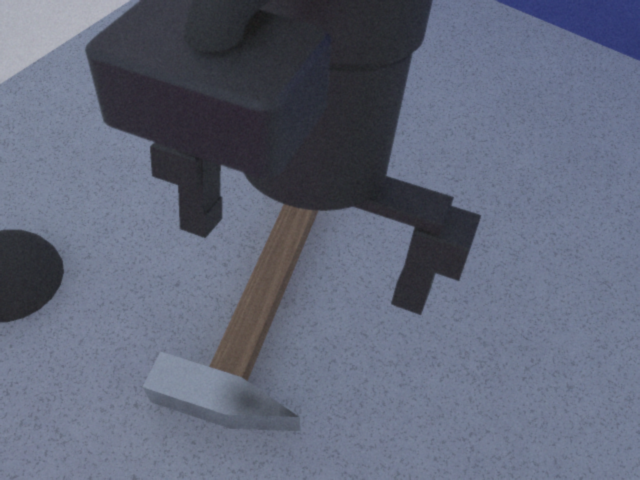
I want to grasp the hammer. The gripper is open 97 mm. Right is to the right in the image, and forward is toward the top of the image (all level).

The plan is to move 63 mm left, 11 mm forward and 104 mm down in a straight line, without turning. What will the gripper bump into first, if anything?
Nothing
